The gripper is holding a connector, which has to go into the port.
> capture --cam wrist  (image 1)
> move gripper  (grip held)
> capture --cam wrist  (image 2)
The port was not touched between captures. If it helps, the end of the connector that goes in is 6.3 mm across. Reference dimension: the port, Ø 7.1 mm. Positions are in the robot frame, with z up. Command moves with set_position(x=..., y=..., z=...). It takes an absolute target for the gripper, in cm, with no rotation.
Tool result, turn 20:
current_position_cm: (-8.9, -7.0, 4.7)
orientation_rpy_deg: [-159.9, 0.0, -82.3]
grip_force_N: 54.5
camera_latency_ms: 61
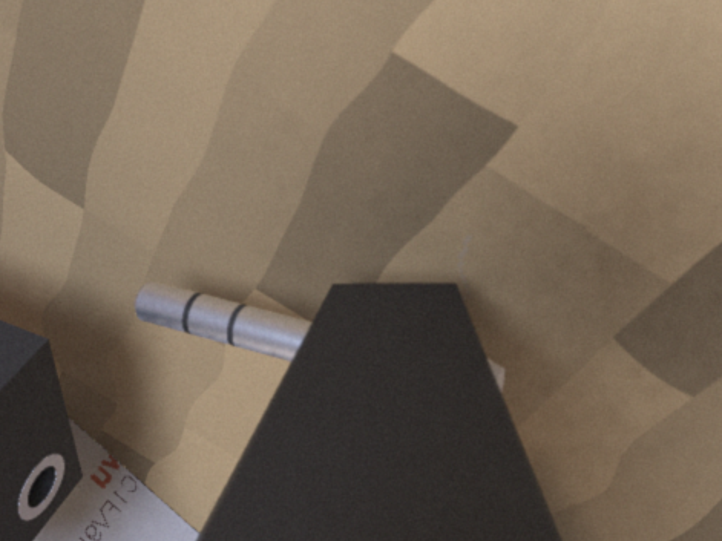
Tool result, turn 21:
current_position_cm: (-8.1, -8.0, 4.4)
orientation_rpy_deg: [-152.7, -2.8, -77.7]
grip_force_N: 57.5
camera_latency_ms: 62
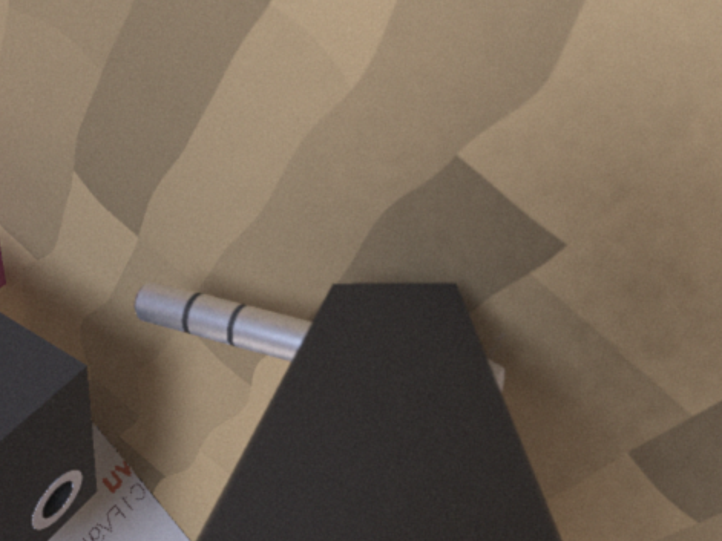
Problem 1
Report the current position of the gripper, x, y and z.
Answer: (-8.1, -8.0, 4.4)
